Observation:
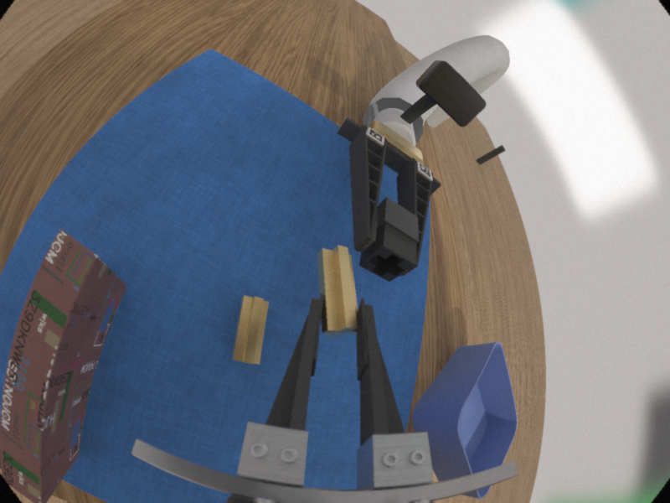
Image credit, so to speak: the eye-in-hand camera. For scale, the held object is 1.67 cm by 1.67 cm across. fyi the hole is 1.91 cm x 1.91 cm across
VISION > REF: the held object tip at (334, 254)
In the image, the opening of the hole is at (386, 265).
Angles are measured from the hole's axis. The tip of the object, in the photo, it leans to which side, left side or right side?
left
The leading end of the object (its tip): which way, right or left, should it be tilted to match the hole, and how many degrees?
Right, 16°
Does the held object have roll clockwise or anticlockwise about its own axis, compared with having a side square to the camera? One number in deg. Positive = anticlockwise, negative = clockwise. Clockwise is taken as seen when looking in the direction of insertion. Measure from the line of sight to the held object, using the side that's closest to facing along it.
-33
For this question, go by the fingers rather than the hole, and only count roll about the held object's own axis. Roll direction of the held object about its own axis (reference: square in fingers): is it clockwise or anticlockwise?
Clockwise
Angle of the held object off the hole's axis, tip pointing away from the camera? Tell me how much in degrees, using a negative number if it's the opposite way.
-10
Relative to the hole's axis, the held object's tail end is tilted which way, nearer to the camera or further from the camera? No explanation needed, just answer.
Further
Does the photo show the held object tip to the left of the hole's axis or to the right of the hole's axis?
Left
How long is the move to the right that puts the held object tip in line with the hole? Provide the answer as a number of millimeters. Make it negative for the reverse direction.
+28
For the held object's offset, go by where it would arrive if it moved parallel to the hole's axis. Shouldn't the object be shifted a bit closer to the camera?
No
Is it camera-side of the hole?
Yes.
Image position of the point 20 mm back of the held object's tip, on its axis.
(337, 290)
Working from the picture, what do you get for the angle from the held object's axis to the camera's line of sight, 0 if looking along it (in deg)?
60
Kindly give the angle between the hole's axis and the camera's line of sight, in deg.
51
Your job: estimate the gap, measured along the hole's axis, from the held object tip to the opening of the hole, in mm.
4
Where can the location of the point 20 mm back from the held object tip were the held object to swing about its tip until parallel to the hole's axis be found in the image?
(325, 286)
